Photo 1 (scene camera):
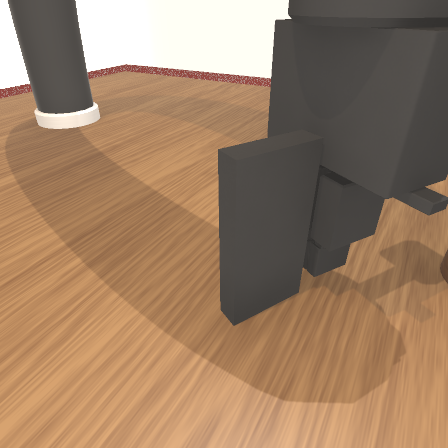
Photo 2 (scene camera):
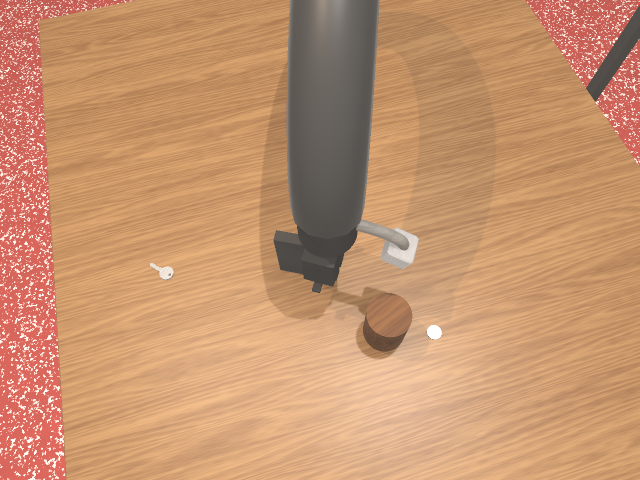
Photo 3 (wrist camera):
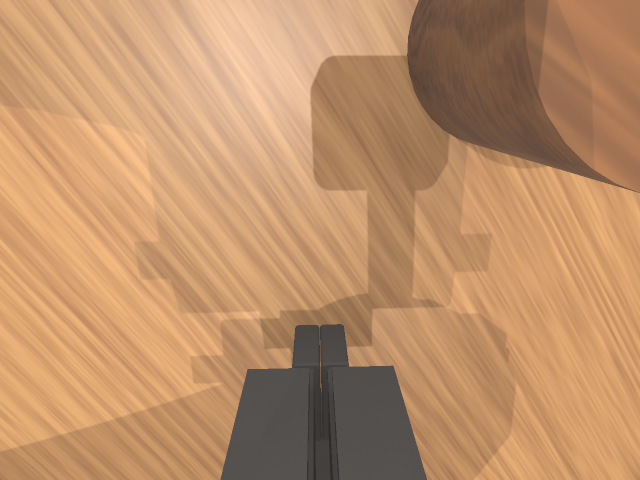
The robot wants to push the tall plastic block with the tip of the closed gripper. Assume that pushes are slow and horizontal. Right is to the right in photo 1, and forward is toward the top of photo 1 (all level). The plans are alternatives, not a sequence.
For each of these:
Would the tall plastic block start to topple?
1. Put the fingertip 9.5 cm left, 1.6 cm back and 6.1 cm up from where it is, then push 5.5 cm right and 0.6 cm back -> Yes
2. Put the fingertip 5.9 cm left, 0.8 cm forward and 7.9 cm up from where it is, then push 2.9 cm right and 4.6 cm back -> Yes
